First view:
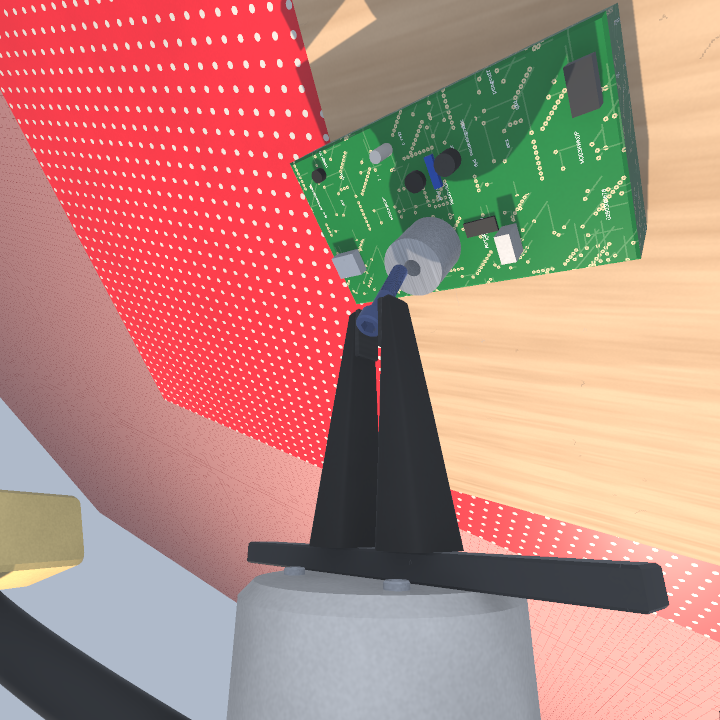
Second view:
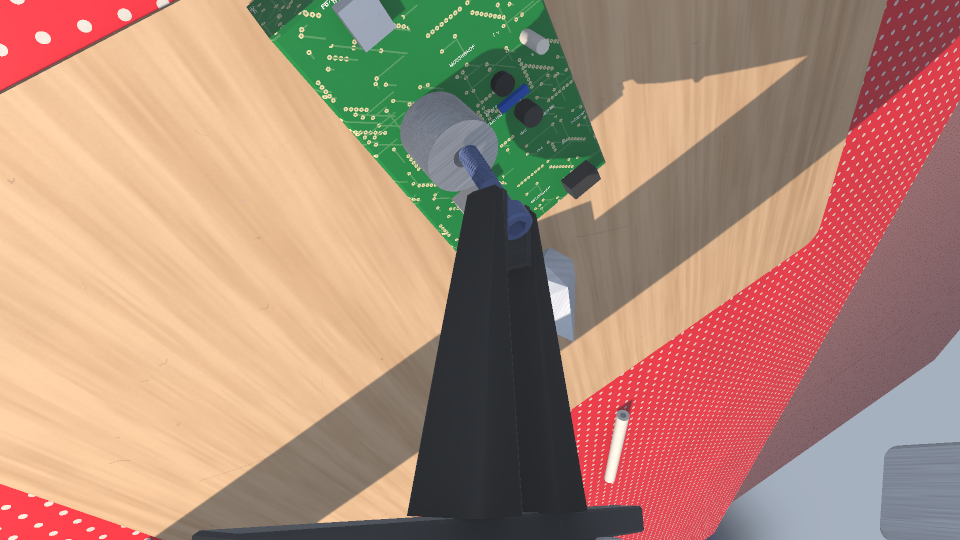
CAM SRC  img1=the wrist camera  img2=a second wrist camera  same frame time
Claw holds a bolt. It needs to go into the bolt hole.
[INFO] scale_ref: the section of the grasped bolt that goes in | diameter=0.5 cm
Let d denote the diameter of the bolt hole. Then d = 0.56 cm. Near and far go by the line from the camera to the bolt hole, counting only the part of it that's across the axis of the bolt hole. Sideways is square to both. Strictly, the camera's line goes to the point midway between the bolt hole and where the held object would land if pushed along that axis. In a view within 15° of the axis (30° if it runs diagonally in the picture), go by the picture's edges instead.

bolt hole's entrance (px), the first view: [412, 268]
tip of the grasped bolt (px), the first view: [400, 270]
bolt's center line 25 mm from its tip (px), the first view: [370, 323]
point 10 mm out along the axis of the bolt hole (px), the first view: [398, 283]
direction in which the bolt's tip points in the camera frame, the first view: [0.38, -0.70, 0.61]
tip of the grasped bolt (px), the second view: [467, 152]
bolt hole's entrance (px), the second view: [463, 157]
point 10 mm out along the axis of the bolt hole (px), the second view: [484, 177]
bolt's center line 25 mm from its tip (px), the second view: [513, 223]
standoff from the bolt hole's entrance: 3 mm
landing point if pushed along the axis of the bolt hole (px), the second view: [462, 147]
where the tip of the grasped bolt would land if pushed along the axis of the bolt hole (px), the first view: [404, 266]
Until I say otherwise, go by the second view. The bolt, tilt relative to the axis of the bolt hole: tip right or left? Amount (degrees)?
right, 8 deg
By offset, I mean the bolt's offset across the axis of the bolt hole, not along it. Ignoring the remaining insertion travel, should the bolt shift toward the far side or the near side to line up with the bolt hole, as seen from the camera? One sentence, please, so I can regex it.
It should shift toward the far side.
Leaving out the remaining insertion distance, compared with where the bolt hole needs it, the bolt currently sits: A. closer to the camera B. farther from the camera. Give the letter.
A
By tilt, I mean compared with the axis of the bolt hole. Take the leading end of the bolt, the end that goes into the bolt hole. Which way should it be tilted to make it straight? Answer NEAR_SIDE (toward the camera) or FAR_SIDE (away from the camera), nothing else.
FAR_SIDE
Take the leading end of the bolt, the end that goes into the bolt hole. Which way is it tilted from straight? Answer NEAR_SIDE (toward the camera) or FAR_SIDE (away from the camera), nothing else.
NEAR_SIDE
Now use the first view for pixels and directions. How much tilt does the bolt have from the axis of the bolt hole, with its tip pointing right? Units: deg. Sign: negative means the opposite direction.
-9
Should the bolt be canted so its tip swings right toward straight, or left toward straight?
Right
